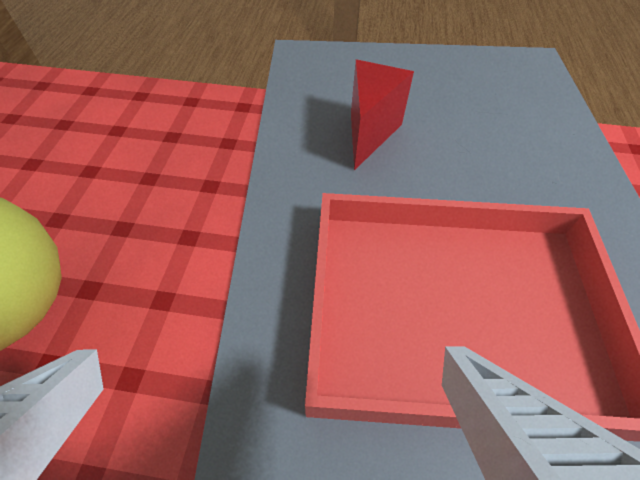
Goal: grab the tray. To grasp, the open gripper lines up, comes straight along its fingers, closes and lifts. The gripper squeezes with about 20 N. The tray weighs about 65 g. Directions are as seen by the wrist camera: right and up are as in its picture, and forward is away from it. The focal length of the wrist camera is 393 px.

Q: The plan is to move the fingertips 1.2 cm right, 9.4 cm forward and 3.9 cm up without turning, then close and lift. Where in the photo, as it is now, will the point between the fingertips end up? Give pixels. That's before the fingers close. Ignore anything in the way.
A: (319, 224)

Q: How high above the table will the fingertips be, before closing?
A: 1.8 cm

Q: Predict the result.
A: It's held firmly, and lifts cleanly.

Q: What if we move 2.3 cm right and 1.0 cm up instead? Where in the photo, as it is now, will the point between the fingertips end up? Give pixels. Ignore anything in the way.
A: (366, 326)

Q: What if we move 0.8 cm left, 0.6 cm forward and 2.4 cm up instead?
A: (246, 271)

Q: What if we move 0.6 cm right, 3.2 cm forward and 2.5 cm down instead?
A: (303, 413)

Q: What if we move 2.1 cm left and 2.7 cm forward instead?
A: (218, 340)

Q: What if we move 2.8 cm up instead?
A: (273, 254)

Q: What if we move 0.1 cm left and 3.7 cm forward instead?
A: (284, 332)

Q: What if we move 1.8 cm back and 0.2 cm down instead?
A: (262, 407)
